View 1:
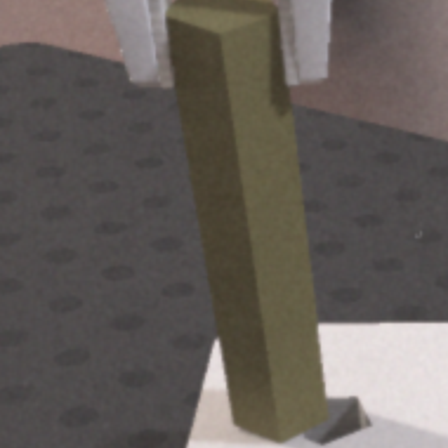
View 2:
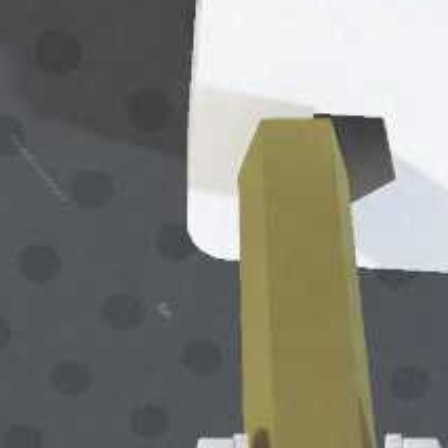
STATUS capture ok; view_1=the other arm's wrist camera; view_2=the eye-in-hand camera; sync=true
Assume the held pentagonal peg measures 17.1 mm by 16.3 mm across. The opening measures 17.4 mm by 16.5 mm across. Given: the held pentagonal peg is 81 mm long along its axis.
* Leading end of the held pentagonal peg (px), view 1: (281, 412)
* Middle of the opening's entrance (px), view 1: (325, 418)
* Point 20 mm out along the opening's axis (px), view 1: (316, 324)
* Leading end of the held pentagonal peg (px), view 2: (293, 159)
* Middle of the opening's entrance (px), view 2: (343, 159)
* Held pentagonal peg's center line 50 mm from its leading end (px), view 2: (307, 375)
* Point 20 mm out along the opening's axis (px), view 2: (353, 221)
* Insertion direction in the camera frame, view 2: [0.00, -0.63, 0.78]
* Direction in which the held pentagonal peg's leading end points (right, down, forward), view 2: [0.01, -0.73, 0.68]
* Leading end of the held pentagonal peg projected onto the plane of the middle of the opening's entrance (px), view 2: (293, 155)
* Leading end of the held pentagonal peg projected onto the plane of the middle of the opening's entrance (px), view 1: (282, 418)

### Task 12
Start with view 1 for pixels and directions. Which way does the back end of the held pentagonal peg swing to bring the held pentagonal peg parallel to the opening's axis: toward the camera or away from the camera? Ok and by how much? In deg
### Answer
Away, 8°

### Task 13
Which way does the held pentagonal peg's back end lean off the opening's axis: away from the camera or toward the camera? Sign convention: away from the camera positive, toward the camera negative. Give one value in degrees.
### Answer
-8

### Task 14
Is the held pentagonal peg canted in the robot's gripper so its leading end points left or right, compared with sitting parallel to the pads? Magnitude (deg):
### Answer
0°

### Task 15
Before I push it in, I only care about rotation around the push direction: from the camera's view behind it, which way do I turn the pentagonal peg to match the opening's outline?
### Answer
Clockwise

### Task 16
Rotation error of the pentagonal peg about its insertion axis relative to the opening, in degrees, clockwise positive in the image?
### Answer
-4

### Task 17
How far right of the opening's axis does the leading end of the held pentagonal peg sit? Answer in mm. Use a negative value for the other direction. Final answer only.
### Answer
-8

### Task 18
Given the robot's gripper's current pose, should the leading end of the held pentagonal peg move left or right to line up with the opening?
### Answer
Right

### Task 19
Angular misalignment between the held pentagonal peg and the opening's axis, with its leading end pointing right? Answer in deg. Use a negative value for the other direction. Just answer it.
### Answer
1
